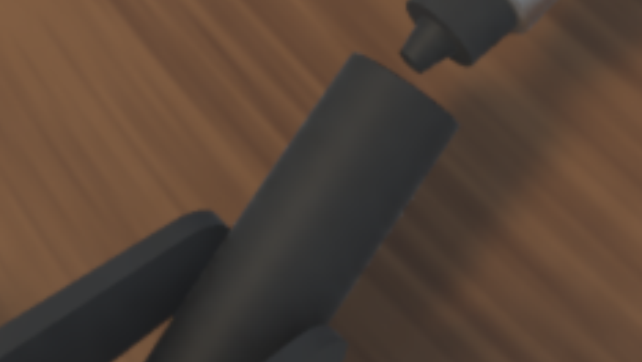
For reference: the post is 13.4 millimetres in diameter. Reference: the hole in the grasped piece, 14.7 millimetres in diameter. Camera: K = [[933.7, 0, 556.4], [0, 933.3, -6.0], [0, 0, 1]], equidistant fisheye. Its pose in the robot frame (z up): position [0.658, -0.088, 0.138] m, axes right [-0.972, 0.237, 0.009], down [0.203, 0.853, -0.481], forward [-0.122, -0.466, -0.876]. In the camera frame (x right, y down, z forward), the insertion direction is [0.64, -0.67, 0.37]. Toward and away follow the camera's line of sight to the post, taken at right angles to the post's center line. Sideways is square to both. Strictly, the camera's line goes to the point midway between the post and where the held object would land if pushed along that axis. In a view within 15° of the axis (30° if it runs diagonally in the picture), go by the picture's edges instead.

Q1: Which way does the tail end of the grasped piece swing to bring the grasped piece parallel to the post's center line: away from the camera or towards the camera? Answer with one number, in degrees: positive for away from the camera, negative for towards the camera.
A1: -4
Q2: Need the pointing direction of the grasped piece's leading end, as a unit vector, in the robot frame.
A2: [-0.71, -0.69, 0.13]
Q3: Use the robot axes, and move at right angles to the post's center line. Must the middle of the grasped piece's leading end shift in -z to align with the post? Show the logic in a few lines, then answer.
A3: Move right ≈ -2.1 mm, along [-0.55, 0.74, -0.38]
Move away from the camera ≈ -5.0 mm, along [0.22, -0.30, -0.93]
z: -2.1 × -0.38 + -5.0 × -0.93 = 5.4 mm
So: No
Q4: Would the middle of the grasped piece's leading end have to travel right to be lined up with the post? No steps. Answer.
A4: No
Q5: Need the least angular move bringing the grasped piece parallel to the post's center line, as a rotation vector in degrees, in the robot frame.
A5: [5, -6, -8]
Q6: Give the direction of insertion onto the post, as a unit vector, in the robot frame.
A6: [-0.80, -0.59, 0.00]
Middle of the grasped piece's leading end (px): x=406, y=89
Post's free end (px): x=410, y=63
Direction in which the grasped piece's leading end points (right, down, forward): [0.53, -0.80, 0.29]
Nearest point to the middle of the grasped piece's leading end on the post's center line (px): x=400, y=73
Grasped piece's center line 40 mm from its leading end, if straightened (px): x=198, y=303
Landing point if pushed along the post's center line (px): x=415, y=79
